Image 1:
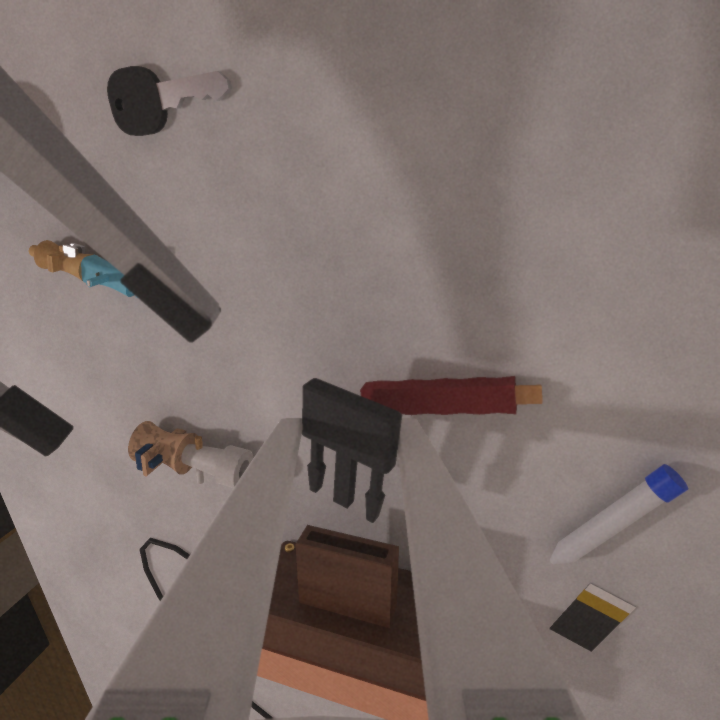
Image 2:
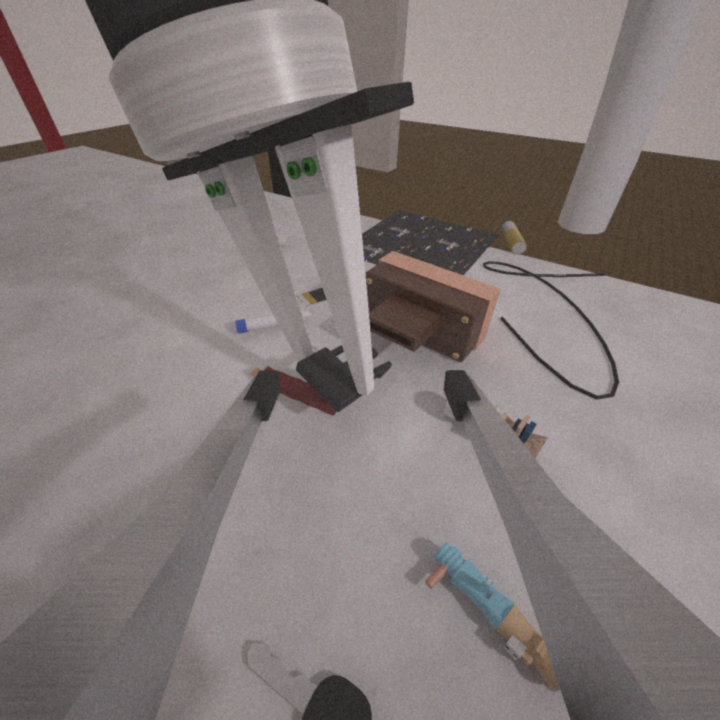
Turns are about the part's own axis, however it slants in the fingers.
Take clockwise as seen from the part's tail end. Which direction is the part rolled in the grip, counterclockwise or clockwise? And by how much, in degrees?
32 degrees clockwise
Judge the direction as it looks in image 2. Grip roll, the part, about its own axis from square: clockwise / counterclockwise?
Clockwise
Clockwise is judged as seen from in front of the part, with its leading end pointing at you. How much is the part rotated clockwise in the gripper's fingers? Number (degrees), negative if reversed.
-32
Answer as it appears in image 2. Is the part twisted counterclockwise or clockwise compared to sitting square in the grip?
Clockwise
